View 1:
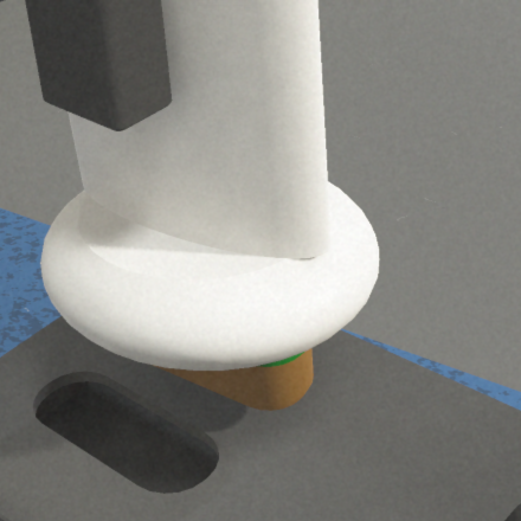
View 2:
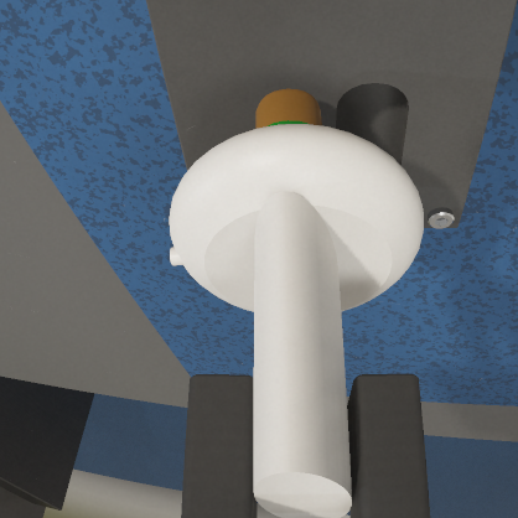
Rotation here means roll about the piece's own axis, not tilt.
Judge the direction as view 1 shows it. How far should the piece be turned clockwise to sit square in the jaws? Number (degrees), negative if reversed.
7
